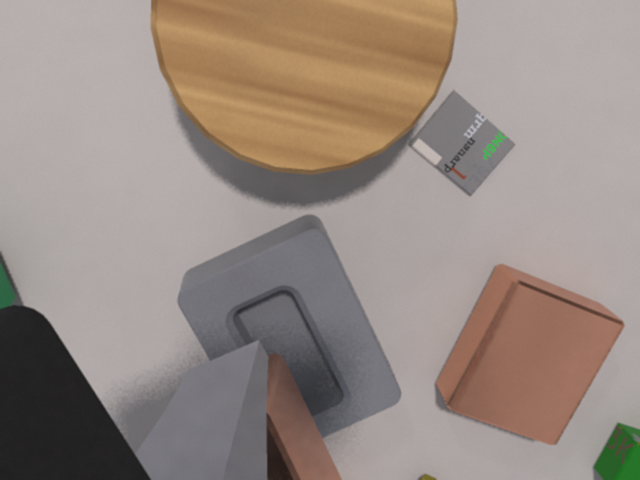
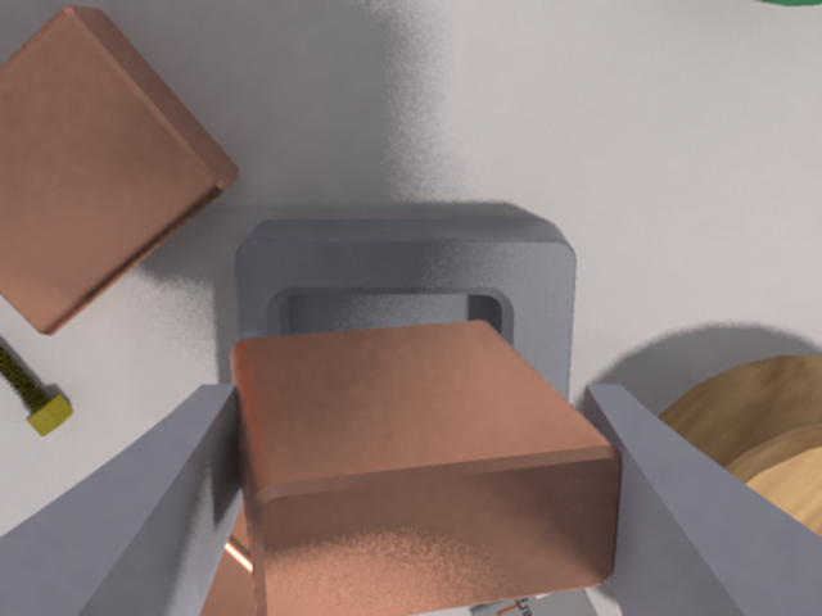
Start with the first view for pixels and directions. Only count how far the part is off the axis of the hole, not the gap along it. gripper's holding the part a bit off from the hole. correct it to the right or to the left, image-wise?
to the right

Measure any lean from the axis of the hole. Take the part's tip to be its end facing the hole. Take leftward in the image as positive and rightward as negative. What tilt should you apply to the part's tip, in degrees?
5°

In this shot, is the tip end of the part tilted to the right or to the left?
It's tilted to the right.

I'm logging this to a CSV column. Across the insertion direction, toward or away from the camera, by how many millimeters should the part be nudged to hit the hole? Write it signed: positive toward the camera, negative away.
4

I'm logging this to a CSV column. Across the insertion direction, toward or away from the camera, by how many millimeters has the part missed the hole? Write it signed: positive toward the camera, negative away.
-4

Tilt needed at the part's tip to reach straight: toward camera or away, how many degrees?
Toward, 13°

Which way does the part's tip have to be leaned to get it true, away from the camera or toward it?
Toward
